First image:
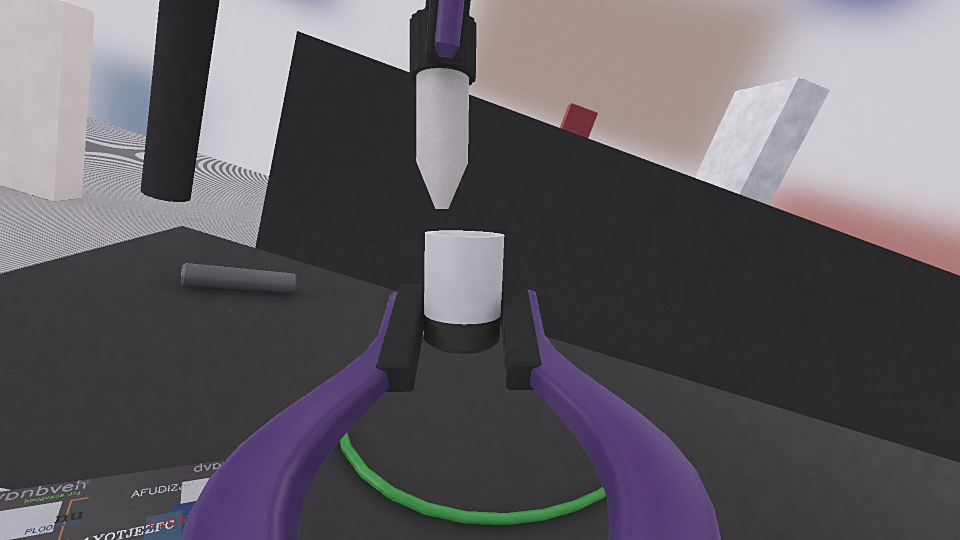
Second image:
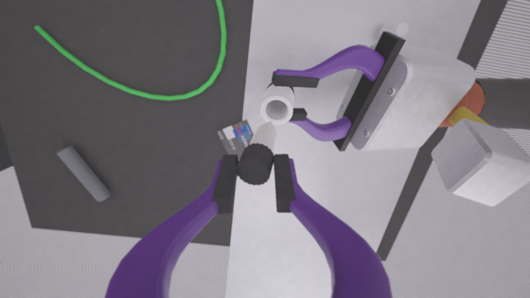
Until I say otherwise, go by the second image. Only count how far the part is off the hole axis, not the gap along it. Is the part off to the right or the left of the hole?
It's off to the left.

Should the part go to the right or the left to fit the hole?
It should go to the right.

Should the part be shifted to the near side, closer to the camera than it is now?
Yes

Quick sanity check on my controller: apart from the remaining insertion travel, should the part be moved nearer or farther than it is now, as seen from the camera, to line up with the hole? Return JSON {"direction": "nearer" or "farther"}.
{"direction": "nearer"}

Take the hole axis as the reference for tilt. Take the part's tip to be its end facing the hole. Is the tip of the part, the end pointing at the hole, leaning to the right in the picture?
Yes

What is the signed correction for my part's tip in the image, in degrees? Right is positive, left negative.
-4°

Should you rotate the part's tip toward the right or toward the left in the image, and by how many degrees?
Toward the left, 4°
